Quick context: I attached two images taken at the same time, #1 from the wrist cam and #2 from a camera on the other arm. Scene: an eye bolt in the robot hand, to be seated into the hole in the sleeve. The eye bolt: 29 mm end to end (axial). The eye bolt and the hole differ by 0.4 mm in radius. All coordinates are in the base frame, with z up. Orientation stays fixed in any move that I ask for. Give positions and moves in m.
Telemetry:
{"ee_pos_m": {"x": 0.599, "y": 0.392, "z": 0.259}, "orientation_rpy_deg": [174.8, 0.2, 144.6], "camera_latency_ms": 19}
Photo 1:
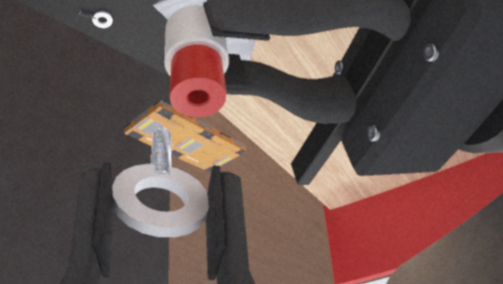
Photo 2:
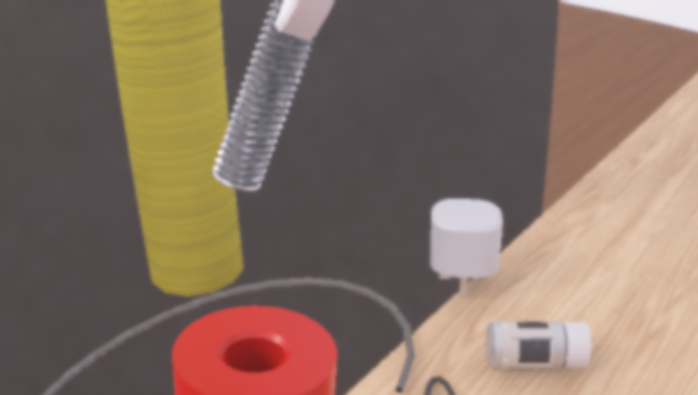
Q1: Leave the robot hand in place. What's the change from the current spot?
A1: {"x": 0.000, "y": 0.000, "z": 0.000}
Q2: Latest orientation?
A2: [174.8, 0.2, 144.6]
